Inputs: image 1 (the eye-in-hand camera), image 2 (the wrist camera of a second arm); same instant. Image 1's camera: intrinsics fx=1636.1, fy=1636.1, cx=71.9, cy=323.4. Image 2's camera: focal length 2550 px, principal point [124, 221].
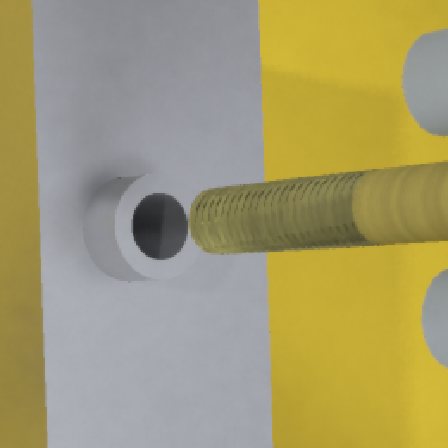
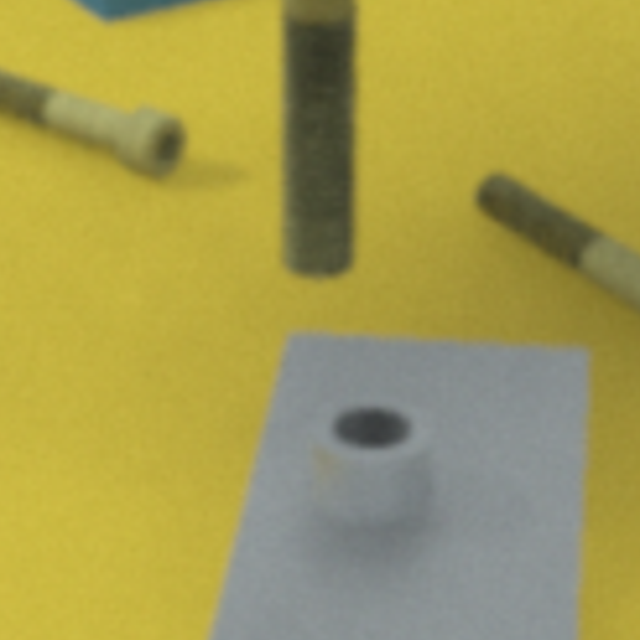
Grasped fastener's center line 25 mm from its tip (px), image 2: [319, 49]
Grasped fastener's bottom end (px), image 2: [318, 264]
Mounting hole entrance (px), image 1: [160, 226]
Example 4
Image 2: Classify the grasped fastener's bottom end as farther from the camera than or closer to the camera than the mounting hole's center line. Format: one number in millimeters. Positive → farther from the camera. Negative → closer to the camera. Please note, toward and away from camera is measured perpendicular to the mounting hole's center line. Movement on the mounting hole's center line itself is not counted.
0.2
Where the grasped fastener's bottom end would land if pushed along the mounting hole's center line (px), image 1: [122, 229]
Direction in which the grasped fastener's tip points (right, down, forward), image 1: [-0.51, 0.00, 0.86]
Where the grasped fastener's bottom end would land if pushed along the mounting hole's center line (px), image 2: [318, 426]
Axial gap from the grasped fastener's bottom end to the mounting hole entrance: 20.3 mm
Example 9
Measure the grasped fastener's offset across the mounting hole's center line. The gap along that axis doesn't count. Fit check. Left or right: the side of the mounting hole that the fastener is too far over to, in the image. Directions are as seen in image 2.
Left
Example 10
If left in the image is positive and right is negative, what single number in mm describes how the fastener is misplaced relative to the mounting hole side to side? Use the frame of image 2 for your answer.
+5.9 mm
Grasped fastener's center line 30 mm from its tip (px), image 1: [385, 206]
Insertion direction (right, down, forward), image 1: [-0.51, 0.00, 0.86]
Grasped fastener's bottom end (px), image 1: [214, 221]
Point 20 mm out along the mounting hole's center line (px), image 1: [252, 218]
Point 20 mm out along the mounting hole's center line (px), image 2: [374, 268]
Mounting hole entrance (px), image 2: [372, 428]
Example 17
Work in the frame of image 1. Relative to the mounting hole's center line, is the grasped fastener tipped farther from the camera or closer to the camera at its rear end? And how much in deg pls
0°
